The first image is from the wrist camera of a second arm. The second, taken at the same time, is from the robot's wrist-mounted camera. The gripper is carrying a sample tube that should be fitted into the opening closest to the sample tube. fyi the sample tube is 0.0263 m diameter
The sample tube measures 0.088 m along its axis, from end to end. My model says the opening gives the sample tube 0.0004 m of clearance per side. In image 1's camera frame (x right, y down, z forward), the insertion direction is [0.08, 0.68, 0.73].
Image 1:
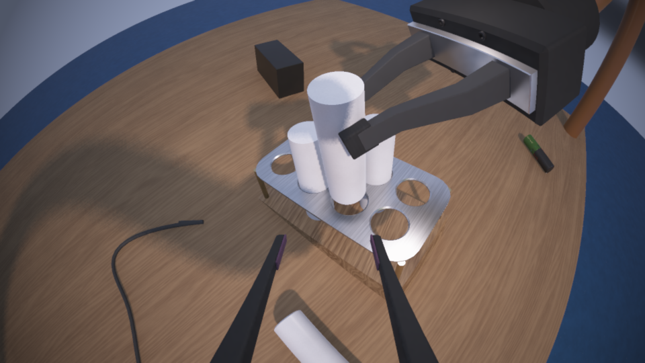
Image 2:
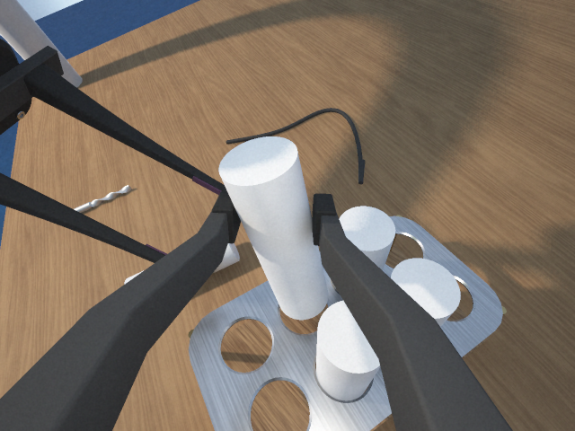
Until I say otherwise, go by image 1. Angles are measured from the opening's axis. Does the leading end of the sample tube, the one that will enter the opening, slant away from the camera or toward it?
away

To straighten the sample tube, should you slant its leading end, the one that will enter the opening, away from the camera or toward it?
toward

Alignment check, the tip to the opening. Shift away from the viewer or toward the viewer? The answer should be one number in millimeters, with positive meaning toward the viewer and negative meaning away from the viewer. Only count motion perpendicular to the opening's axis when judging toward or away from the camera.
0

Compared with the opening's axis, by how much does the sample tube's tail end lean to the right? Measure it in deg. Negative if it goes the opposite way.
-2
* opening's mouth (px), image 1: (349, 200)
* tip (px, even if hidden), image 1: (347, 189)
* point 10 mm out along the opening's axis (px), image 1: (349, 191)
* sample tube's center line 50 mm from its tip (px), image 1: (342, 141)
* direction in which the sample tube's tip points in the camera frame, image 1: [0.11, 0.55, 0.83]
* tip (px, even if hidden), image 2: (303, 296)
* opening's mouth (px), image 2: (303, 308)
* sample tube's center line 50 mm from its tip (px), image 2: (282, 235)
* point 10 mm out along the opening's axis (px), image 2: (303, 301)
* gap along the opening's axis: 13 mm
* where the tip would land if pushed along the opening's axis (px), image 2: (303, 306)
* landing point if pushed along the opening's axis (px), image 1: (348, 200)

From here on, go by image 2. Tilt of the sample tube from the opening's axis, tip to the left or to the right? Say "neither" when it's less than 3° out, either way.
right

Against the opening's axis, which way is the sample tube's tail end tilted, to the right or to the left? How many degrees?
left, 8°
